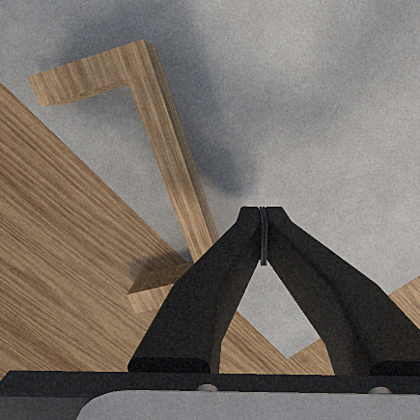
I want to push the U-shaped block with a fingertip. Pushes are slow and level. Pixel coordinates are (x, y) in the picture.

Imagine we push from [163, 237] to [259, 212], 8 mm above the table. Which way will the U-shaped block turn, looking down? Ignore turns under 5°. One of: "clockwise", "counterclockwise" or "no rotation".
counterclockwise

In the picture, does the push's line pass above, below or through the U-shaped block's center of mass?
Below it

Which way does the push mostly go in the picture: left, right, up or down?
right
